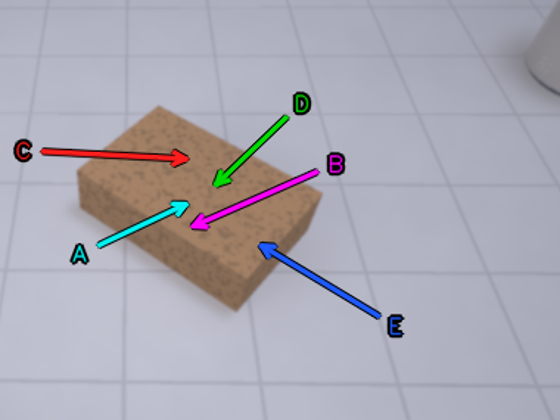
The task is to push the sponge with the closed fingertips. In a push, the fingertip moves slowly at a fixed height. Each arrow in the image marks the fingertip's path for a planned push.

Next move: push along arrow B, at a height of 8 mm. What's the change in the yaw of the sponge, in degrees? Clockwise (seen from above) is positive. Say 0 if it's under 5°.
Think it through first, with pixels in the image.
The push goes from (316, 172) to (193, 226).
In the image, it goes mostly left.
The center of mass is at (194, 200). Projected to the push's height, it's at (193, 208).
The push's line passes below the center of mass.
Pushing left, below the center of mass, turns it clockwise.
Answer: 45
